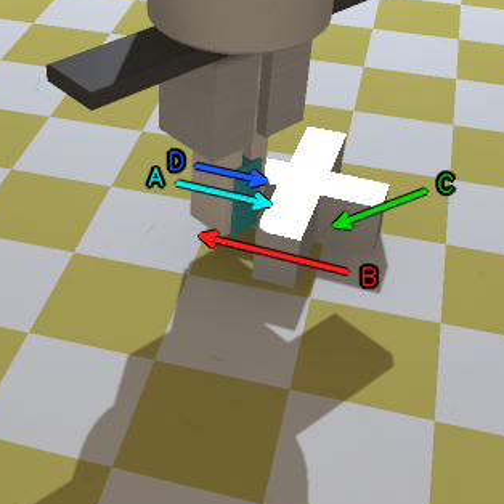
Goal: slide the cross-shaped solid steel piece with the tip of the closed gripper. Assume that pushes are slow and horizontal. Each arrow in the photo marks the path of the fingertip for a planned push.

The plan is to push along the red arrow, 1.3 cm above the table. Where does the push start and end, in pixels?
From [346, 271] to [202, 236]

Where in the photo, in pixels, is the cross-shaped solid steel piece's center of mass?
[301, 202]

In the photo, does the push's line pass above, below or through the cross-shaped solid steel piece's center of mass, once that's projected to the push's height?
Below it

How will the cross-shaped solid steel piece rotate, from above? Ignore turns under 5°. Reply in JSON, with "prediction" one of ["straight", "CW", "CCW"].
{"prediction": "CW"}
